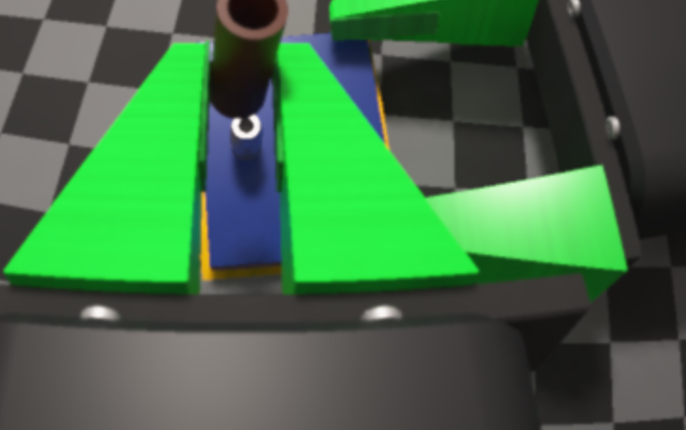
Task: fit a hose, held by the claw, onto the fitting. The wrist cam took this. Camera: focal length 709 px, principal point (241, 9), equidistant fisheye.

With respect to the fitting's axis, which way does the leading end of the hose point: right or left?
Left

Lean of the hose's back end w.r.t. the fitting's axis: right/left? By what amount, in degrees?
Right, 5 degrees
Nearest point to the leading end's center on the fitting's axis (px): (247, 82)
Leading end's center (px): (237, 94)
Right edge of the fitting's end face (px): (259, 125)

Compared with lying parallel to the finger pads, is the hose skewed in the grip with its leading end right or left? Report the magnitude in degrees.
Left, 5 degrees

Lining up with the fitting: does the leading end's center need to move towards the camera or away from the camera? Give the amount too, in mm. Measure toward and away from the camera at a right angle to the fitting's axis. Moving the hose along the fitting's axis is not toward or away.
Away, 2.5 mm

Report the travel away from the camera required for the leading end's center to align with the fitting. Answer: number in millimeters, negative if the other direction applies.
2.5
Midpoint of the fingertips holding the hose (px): (241, 57)

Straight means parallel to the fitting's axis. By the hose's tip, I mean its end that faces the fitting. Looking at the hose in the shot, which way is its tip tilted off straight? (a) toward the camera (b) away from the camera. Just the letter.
a

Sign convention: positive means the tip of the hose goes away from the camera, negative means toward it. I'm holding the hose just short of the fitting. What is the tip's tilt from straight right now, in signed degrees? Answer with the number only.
-2
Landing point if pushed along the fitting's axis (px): (237, 135)
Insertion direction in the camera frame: [0.00, 0.50, 0.86]
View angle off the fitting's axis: 21 degrees
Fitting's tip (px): (246, 125)
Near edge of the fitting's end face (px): (246, 138)
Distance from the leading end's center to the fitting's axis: 3.2 mm
